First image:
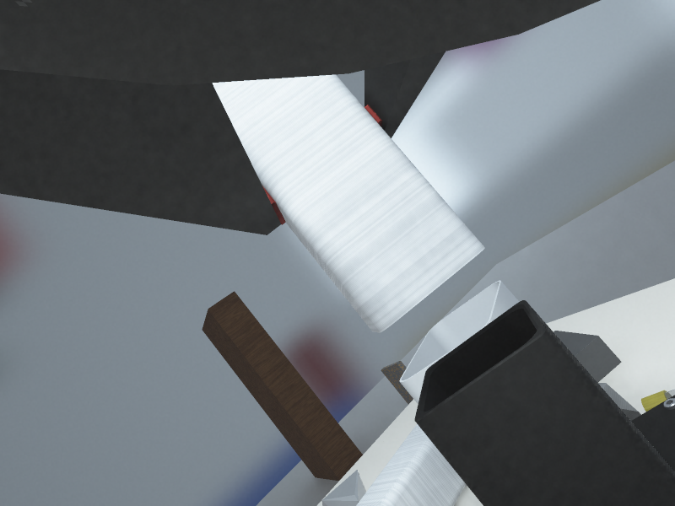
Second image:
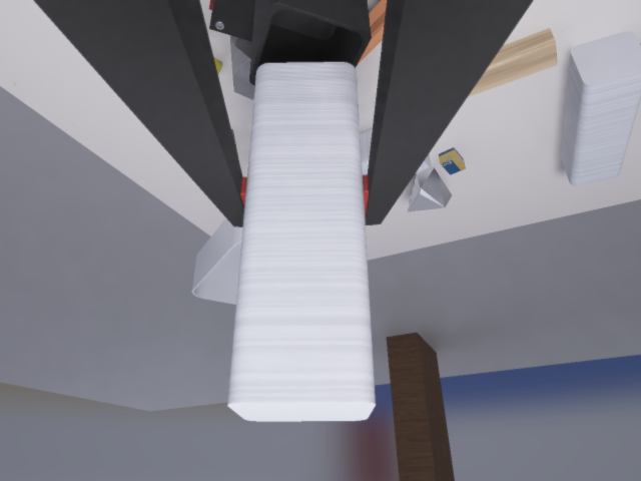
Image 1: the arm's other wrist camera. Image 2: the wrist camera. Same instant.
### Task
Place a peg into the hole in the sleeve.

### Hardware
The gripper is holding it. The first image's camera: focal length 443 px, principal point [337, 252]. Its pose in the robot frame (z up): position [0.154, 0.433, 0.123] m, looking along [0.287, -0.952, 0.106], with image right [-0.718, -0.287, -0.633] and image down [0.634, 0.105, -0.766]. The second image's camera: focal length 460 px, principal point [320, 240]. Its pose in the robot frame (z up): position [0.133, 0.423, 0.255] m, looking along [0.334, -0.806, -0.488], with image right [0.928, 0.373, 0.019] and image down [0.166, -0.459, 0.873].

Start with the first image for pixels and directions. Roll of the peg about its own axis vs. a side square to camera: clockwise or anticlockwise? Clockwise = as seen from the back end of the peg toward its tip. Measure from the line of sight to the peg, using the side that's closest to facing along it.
Anticlockwise
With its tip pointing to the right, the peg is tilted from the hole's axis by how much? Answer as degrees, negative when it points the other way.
-1
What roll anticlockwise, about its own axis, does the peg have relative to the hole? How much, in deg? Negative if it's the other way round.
21
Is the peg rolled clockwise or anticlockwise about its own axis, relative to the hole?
Anticlockwise
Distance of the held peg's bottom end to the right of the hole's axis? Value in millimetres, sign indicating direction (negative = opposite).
0.0
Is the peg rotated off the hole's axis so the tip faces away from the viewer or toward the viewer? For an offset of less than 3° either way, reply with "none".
none
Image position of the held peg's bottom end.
[423, 293]
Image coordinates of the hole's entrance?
[474, 353]
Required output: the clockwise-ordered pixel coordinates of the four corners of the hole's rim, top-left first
[429, 368], [519, 303], [538, 333], [419, 415]
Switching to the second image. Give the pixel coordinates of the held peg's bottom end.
[307, 100]
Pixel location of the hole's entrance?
[307, 60]
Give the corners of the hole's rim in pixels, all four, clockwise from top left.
[276, 7], [367, 37], [332, 103], [253, 82]
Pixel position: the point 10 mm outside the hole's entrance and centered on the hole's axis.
[307, 76]
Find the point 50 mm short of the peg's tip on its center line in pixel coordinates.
[306, 201]
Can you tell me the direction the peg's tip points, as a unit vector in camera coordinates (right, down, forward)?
[0.00, -0.88, 0.47]
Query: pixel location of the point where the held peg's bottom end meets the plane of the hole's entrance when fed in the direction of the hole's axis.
[307, 60]
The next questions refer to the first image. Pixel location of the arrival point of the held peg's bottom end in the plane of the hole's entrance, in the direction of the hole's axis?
[474, 353]
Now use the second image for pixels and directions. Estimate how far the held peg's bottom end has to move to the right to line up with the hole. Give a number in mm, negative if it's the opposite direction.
0.0
